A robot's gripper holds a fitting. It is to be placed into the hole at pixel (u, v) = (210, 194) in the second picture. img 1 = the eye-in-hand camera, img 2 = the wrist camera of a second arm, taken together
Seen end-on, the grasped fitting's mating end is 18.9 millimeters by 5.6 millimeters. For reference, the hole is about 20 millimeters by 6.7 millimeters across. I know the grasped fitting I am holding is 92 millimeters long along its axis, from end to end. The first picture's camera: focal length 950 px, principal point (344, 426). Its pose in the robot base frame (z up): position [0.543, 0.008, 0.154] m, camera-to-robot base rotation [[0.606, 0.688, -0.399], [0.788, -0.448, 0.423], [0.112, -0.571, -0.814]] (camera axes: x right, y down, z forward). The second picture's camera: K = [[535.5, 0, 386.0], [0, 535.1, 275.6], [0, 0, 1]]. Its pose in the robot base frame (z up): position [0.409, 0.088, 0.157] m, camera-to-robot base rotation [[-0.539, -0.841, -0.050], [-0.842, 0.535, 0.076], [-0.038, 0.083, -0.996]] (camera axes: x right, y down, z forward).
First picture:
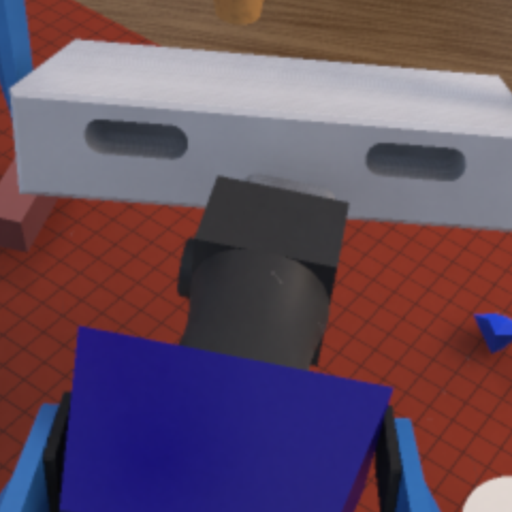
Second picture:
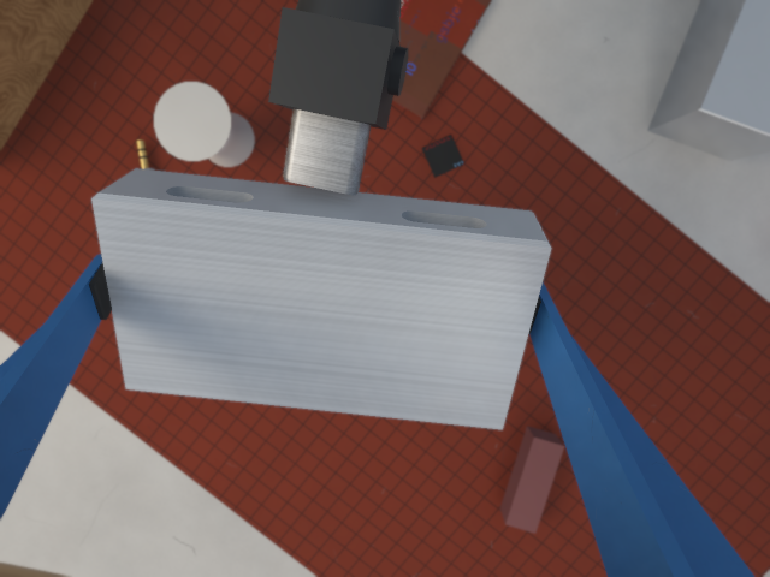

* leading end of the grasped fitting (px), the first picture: (289, 191)
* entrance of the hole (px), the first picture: (416, 162)
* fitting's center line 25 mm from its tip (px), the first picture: (269, 267)
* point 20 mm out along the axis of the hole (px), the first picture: (424, 193)
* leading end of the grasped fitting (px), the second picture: (320, 187)
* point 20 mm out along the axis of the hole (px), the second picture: (204, 106)
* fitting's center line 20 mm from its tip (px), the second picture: (334, 103)
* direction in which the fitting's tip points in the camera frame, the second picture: [-0.20, 0.95, 0.23]
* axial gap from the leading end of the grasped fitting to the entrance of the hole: 1.9 mm
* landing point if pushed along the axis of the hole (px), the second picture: (319, 194)
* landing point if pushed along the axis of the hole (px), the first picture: (289, 188)

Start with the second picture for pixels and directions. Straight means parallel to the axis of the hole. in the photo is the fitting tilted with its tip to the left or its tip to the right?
left

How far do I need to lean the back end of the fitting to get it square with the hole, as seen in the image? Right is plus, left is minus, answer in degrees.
-9.2°

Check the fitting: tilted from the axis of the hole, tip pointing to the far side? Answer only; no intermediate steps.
no

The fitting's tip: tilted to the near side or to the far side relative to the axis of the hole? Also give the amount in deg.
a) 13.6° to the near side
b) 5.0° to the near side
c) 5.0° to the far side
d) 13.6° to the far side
a

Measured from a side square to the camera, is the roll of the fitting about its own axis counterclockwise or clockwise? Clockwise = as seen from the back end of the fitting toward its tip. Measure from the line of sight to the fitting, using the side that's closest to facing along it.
clockwise

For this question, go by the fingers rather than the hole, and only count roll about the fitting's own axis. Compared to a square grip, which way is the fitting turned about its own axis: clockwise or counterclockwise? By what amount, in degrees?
4.1° clockwise

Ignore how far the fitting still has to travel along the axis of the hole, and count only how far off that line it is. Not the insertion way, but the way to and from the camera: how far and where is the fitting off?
1.0 mm too far from the camera

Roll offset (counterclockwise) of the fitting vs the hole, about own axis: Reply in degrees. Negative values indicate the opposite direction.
-5.4
